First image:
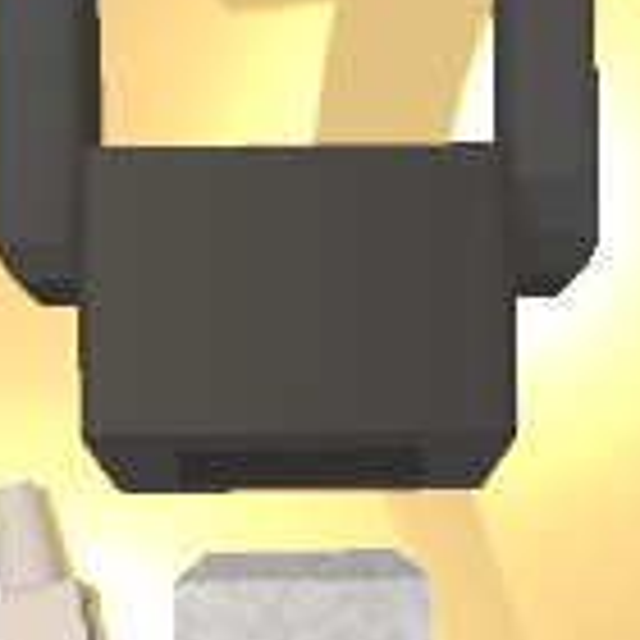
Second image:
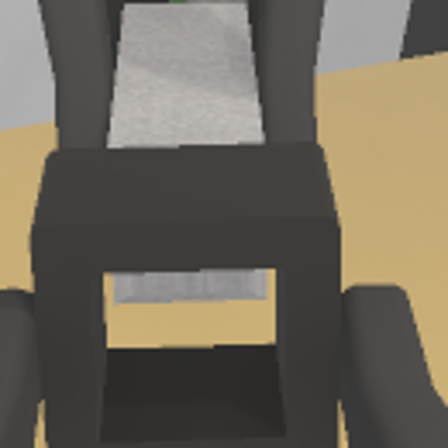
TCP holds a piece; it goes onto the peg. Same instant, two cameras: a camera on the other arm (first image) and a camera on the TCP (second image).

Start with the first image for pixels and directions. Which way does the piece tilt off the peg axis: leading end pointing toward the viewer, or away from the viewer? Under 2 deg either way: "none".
none
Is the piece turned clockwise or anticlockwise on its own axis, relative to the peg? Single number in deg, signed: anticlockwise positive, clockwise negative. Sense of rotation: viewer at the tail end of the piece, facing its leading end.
0
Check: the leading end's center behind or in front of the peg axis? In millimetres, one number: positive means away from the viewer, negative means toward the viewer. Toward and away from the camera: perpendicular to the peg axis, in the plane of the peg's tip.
0.4
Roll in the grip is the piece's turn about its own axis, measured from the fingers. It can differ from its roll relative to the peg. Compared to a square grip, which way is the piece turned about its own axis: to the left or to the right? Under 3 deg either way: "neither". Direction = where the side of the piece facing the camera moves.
neither
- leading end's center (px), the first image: (300, 467)
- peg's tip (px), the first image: (301, 558)
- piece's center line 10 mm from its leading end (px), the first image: (298, 311)
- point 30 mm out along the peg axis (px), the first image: (295, 89)
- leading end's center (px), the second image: (189, 270)
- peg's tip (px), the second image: (188, 240)
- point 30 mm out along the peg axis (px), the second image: (190, 396)
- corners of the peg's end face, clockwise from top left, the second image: (127, 188), (246, 184), (248, 291), (132, 294)
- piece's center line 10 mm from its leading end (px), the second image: (189, 319)
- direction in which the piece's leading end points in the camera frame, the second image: [-0.03, -0.42, 0.91]
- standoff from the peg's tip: 5.8 mm
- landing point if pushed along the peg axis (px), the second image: (189, 244)
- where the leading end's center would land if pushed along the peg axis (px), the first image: (301, 559)
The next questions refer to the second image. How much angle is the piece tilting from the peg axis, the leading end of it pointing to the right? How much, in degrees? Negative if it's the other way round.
0
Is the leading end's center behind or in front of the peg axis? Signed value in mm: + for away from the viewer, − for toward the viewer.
0.4
